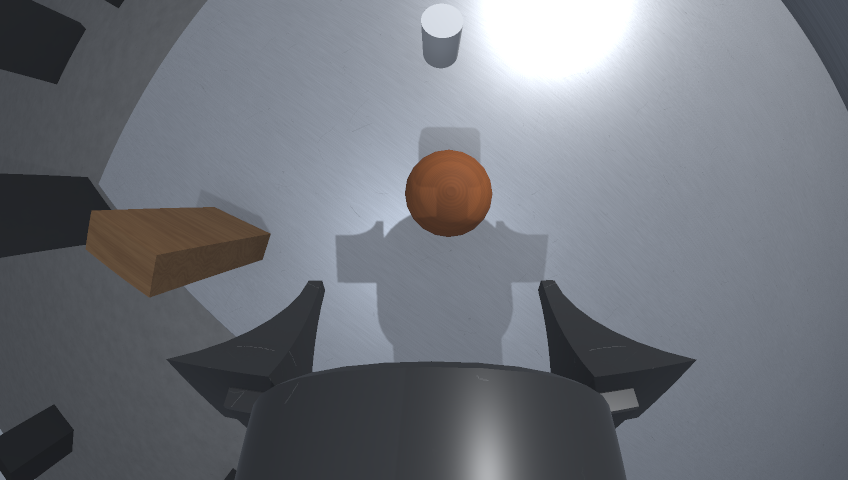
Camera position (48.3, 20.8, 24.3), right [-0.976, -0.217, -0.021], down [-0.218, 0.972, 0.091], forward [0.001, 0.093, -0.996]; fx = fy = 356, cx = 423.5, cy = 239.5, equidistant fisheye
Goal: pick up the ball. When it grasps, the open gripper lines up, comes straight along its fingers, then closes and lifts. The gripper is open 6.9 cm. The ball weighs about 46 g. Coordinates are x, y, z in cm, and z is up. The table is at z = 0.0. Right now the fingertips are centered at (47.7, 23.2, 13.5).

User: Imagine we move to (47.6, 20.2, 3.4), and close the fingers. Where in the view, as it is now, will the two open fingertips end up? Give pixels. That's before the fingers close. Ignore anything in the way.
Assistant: (387, 199) and (503, 200)

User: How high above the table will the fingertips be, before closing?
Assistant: 3.4 cm

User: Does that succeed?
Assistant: Yes

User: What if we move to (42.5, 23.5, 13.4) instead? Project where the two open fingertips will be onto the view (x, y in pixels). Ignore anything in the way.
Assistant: (480, 329) and (658, 317)

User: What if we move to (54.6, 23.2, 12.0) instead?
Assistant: (185, 235) and (338, 234)

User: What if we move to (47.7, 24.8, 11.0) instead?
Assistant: (336, 310) and (511, 311)

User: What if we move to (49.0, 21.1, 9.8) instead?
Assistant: (330, 211) and (497, 210)

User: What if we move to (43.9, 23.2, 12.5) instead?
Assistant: (441, 304) and (622, 297)

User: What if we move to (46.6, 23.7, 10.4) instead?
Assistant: (371, 287) and (540, 286)

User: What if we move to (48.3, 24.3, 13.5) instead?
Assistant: (301, 313) and (513, 315)

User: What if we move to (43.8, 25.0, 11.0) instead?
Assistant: (431, 338) and (594, 331)
